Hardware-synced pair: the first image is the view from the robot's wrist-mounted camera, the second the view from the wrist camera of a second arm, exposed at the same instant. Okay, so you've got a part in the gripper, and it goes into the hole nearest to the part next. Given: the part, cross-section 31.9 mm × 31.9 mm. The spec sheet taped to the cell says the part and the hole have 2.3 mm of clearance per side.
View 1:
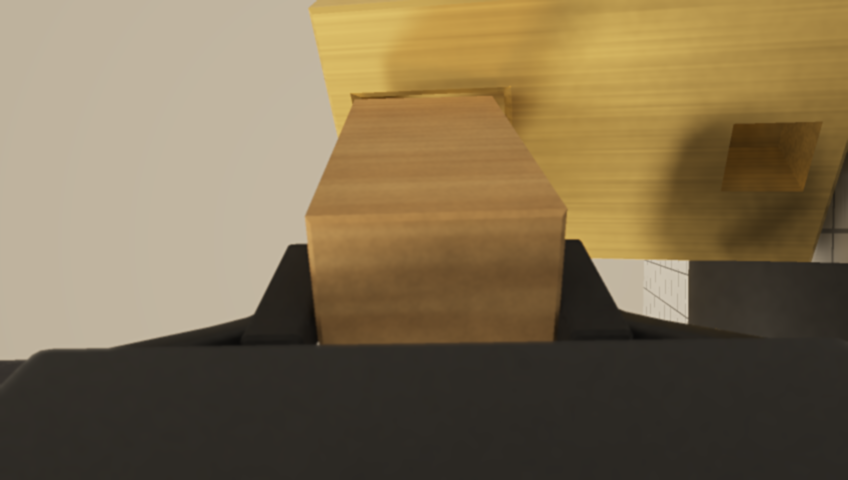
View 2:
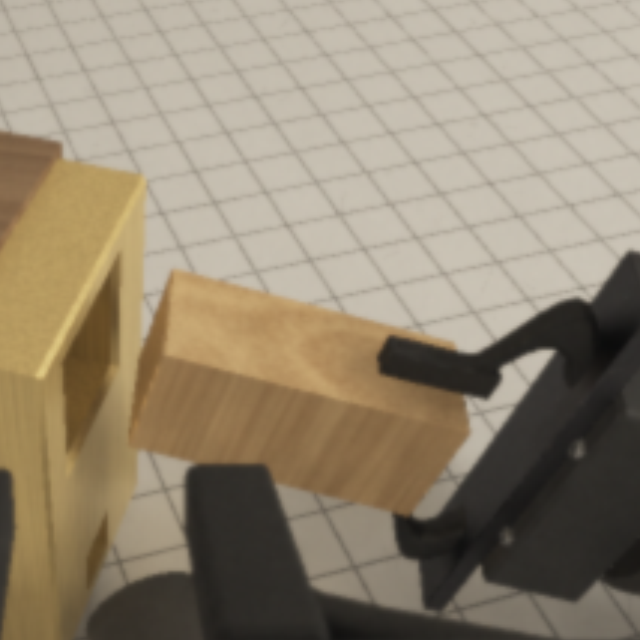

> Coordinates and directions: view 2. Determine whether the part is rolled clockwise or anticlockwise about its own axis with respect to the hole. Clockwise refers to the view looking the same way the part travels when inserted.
clockwise

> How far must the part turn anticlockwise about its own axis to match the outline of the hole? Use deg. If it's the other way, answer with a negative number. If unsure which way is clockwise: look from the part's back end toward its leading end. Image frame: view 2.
5
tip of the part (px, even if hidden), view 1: (424, 163)

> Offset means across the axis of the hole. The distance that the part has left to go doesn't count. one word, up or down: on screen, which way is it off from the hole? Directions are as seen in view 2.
up

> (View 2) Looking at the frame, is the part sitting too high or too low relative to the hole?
Too high
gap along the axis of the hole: 12.0 mm
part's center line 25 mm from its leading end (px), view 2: (246, 382)
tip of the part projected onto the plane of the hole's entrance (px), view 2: (102, 346)
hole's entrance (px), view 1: (437, 162)
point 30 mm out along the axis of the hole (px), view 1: (413, 228)
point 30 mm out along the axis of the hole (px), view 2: (212, 393)
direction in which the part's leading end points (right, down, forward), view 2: [-0.97, -0.24, -0.08]
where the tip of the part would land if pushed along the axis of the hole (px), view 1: (433, 140)

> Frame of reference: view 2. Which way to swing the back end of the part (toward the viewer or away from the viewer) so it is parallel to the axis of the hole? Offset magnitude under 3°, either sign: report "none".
toward

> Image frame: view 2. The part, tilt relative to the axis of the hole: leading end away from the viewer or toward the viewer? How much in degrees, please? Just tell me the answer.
18° toward
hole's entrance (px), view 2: (93, 364)
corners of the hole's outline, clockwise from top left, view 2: (118, 260), (117, 366), (70, 466), (65, 362)
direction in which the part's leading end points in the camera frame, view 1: [-0.02, -0.41, 0.91]
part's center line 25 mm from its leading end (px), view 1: (427, 198)

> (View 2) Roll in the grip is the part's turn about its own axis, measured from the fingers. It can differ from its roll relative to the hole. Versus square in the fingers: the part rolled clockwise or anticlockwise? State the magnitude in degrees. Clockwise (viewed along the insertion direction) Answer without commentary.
0°

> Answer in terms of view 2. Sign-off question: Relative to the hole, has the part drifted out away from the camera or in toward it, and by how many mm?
Out away from the camera, 4.4 mm

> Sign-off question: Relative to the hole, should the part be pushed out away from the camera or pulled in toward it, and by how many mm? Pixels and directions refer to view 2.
In toward the camera, 4.4 mm

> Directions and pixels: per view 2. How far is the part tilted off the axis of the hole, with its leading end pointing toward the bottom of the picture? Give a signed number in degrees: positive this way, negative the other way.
-1

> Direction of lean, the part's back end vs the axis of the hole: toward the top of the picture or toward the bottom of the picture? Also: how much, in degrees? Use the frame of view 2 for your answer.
1° down
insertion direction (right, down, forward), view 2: [-0.94, -0.25, 0.23]
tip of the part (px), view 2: (148, 357)

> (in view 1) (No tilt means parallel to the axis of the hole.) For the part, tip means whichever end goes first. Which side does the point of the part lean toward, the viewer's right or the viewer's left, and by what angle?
The viewer's left, 8°
